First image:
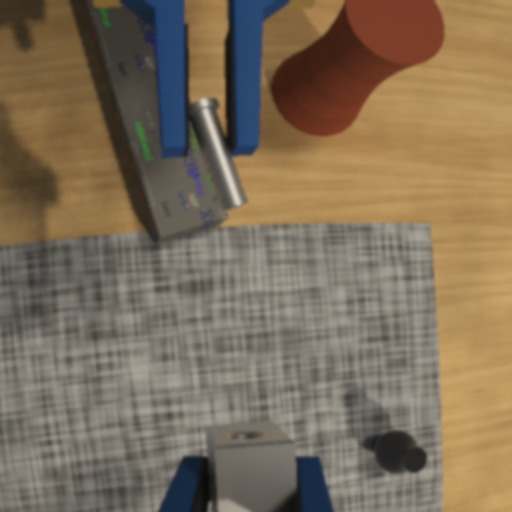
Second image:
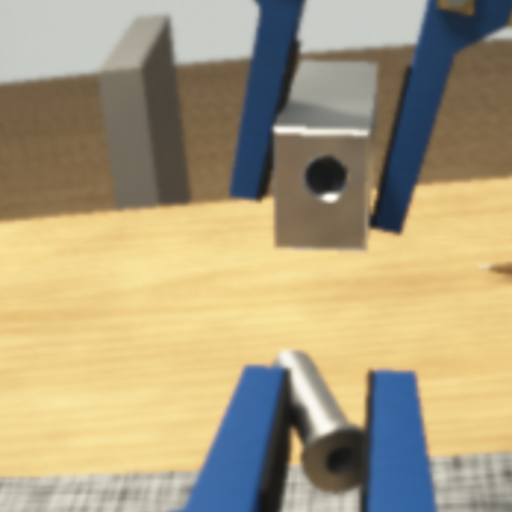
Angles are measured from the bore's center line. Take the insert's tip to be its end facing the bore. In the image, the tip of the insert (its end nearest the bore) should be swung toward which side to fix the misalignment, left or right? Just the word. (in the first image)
left

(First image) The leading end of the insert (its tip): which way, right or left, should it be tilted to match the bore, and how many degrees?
Left, 17°

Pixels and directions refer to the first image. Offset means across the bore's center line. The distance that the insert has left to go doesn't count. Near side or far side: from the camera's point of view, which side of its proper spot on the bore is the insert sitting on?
Far side

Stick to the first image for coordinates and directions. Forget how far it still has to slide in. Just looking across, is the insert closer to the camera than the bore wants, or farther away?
farther away

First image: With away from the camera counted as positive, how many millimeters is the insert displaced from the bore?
13.7 mm

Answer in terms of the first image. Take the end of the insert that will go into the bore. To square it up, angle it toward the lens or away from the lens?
Toward the lens
